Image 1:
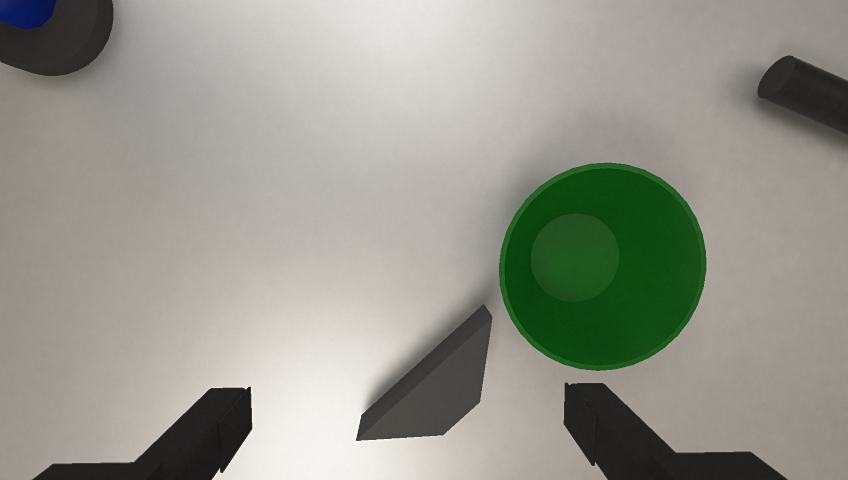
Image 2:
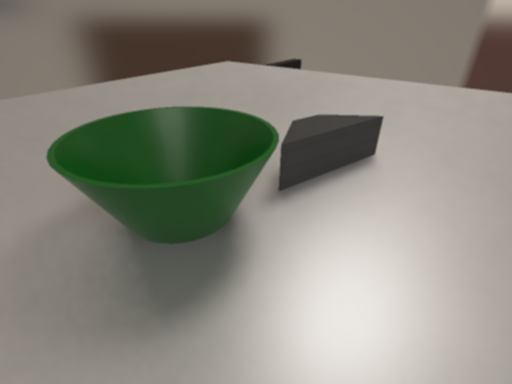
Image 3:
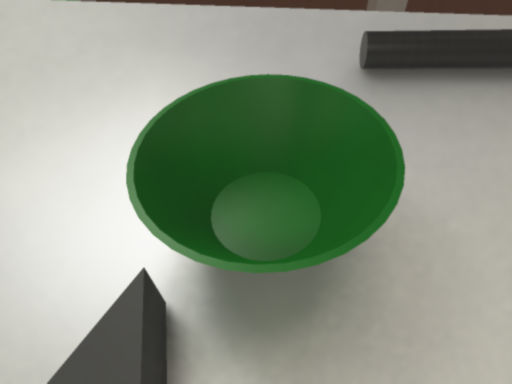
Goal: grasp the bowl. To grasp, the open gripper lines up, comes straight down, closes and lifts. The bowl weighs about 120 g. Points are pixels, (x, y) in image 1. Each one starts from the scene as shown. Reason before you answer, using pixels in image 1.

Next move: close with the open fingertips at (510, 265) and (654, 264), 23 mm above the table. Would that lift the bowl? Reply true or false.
Way in: a finger hits the bowl at (506, 281).
Answer: false

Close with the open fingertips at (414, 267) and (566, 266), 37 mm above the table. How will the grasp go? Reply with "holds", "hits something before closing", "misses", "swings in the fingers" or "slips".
Way in: clear.
The fingers overlap it by 18 mm from their tips.
Width at the pads: 15 mm
Once gripped, the pads press on it about 15° from head-on.
Weight: about 120 g
Center of mass: (585, 262), 60 mm horizontally from the middle of where it's gripped
That's more twist than the pads can resist.
Answer: swings in the fingers
